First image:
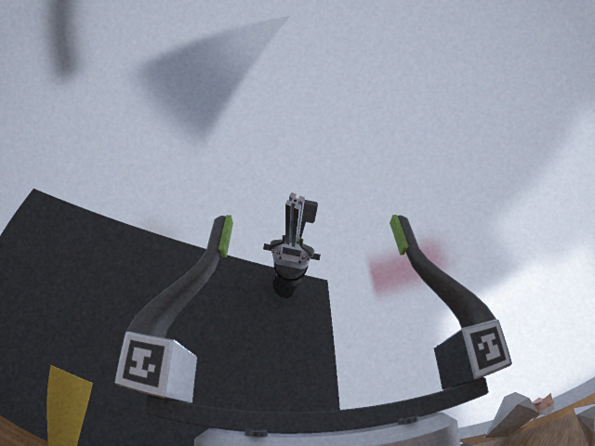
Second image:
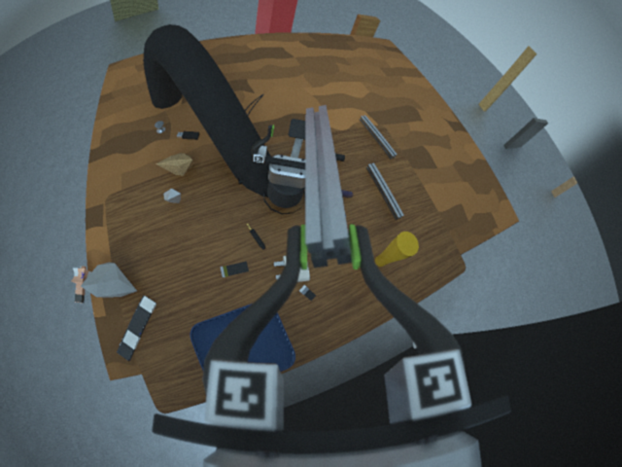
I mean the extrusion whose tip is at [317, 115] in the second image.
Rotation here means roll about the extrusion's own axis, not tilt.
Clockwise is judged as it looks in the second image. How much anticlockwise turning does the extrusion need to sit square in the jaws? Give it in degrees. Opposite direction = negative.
-12

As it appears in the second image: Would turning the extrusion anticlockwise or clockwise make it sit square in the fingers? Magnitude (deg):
clockwise, 12 deg

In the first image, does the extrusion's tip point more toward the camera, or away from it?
toward

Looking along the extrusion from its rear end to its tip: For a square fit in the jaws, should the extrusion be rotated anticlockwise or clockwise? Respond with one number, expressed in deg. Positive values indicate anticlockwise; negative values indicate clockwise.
-12

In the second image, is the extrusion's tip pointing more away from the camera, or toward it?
away
